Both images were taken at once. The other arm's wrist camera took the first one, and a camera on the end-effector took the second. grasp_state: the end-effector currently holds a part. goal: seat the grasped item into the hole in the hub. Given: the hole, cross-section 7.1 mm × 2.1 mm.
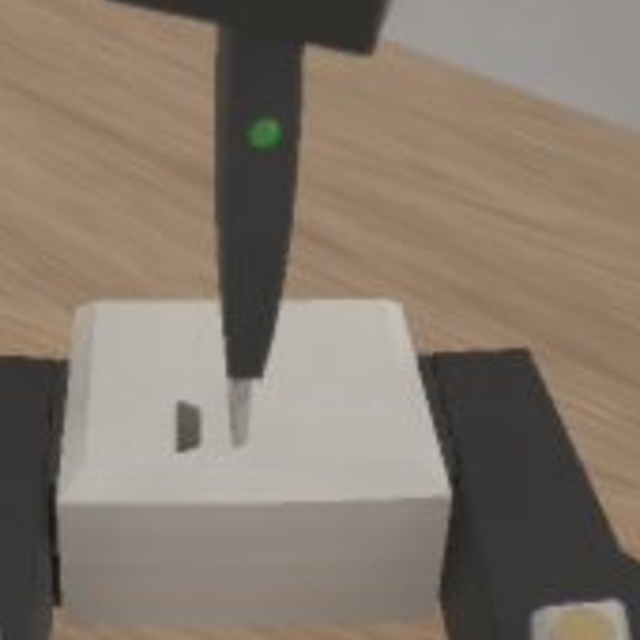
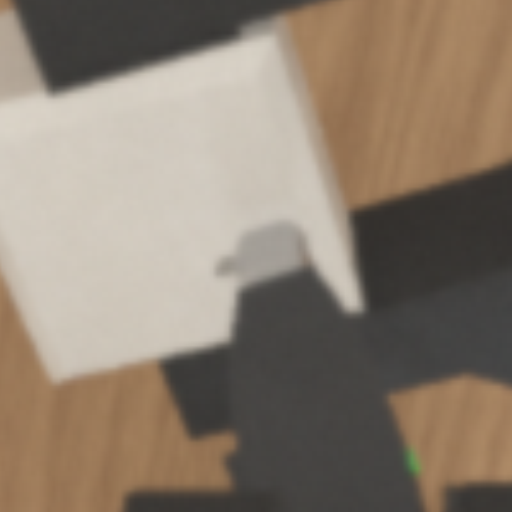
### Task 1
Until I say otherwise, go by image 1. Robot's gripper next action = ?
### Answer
Swing the part's tail end 5 degrees away from the camera, pivoting on its tip. Move the part 4 mm left and 2 mm away from the camera. Then guide it straight in.
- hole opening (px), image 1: [188, 426]
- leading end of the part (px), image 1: [237, 426]
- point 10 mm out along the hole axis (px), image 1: [189, 324]
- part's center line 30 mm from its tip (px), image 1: [255, 102]
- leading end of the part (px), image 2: [264, 231]
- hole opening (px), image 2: [252, 259]
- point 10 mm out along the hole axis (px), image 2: [260, 337]
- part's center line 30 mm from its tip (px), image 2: [329, 476]
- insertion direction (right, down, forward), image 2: [-0.09, -0.44, 0.89]
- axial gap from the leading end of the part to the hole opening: 1 mm
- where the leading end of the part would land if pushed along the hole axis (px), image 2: [263, 220]
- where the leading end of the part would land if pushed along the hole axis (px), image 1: [237, 440]

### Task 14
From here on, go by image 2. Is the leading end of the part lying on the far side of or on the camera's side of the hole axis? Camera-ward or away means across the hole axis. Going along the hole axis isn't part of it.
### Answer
camera's side

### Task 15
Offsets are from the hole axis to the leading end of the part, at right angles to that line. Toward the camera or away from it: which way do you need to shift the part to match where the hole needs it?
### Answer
Away

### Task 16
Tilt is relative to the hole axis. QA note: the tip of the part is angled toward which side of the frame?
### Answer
Left

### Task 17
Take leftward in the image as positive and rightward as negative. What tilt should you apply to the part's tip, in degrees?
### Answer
-5°
